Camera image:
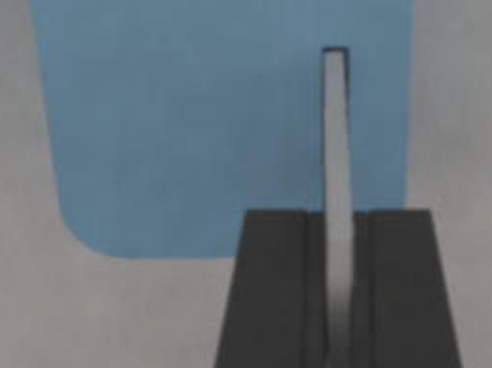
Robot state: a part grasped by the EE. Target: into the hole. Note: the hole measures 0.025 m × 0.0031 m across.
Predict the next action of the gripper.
It's lined up and straight, so push it straight in.
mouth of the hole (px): (335, 138)
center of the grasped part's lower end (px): (333, 140)
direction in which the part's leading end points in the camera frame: [-0.02, -0.41, 0.91]
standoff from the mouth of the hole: 0 mm
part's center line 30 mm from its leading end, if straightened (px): (339, 328)
